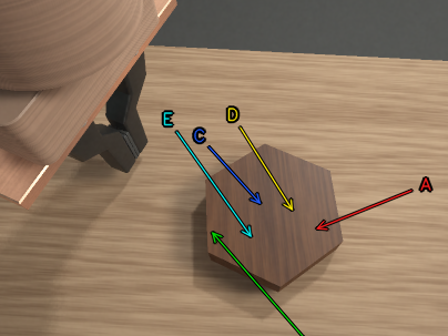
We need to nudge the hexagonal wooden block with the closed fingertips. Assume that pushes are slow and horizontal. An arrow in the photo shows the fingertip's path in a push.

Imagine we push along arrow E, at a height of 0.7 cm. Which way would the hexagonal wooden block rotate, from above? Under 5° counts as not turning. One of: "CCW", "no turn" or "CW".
CCW
